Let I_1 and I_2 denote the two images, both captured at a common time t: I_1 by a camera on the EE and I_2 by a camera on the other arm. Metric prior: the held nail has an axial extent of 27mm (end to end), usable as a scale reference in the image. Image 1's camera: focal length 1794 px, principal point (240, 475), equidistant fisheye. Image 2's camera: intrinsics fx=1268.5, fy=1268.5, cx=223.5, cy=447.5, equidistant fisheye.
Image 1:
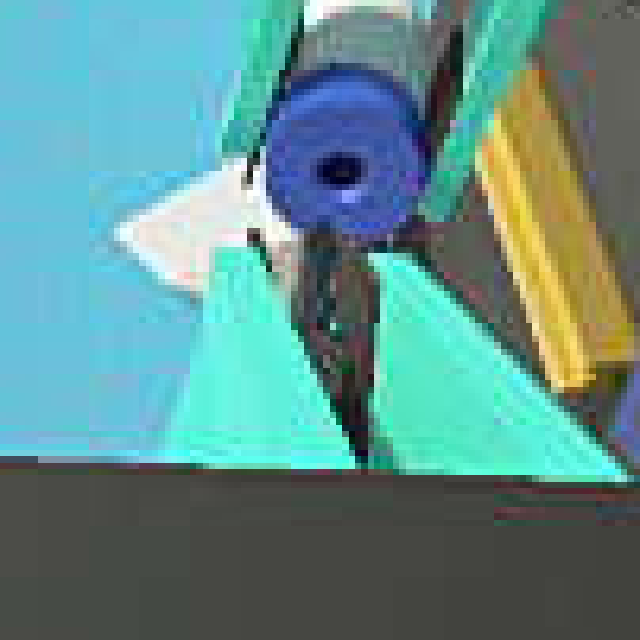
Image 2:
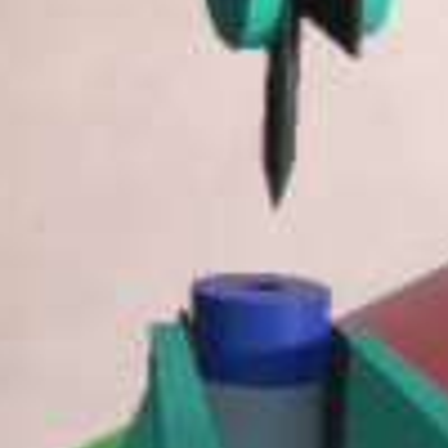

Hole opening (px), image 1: (341, 175)
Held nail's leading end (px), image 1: (323, 217)
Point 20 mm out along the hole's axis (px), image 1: (329, 274)
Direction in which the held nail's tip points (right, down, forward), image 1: [0.11, -0.60, 0.79]
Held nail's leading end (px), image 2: (275, 209)
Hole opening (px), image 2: (261, 286)
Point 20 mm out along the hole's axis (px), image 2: (269, 116)
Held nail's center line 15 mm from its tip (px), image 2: (282, 80)
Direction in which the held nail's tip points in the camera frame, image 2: [-0.04, 0.94, 0.33]
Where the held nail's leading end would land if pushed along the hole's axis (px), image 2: (271, 286)
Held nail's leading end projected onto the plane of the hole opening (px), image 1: (329, 175)
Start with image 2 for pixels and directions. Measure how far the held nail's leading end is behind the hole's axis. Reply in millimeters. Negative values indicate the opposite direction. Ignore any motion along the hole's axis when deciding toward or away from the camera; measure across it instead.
0.5
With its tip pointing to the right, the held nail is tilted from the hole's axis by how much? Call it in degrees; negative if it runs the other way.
0
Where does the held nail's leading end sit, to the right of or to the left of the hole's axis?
Right
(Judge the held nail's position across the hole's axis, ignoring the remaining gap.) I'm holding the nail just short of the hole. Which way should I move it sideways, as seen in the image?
Left.
